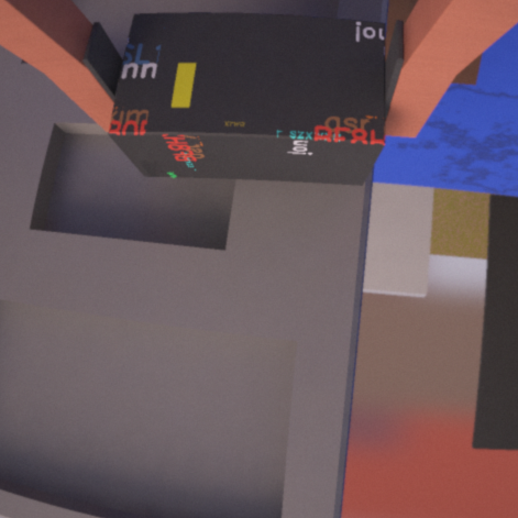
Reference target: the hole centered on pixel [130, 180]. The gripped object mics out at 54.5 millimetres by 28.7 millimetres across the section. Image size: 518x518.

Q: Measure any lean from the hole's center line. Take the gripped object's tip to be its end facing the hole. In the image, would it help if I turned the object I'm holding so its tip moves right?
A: Yes

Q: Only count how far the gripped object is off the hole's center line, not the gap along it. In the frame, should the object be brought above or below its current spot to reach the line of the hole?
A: Below

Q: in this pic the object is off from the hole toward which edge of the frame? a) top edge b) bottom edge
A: a

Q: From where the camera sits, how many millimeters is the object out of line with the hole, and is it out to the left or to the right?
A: 33.5 mm, to the right

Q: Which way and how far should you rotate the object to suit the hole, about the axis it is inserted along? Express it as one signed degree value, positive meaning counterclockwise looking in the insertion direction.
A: -4°

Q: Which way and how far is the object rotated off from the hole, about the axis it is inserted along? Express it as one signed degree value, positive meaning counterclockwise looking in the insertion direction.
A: +4°
